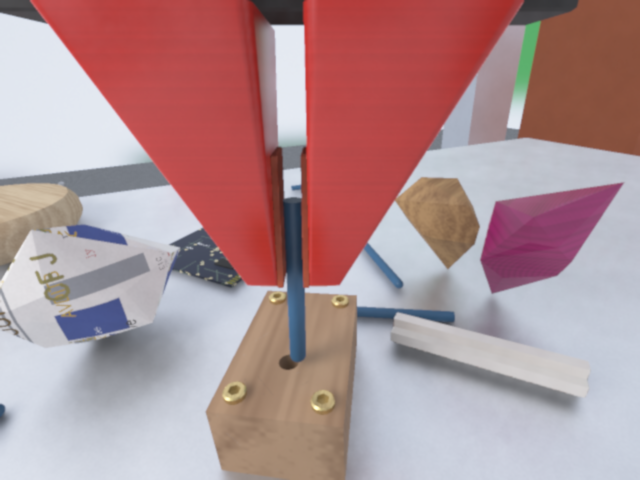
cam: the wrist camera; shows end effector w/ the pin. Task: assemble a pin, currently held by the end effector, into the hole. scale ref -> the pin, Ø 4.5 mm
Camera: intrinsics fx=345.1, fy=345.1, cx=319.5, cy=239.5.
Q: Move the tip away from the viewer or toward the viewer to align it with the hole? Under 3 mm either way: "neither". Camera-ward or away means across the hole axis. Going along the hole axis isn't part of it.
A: neither
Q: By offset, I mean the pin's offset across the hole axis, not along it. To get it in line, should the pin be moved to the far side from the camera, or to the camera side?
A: To the far side from the camera, 1.0 mm.
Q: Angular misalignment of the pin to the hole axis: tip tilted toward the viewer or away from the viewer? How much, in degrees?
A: 1° toward
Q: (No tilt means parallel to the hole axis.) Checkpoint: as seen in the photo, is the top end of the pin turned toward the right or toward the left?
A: right
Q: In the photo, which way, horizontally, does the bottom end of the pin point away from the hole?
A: Left
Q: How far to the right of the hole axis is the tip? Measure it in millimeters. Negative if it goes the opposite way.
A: 2.7
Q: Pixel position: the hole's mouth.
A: [288, 362]
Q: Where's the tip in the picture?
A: [298, 359]
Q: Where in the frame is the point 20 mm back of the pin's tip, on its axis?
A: [296, 299]
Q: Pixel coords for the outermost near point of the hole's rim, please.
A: [289, 369]
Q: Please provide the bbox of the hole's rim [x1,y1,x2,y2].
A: [278, 354, 299, 369]
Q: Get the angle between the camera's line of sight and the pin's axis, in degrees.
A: 47
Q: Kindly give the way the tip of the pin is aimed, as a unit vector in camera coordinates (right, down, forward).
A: [0.00, 0.91, 0.40]
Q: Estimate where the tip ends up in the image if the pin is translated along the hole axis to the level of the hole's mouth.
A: [298, 363]
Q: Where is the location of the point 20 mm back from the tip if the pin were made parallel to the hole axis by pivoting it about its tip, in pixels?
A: [292, 300]
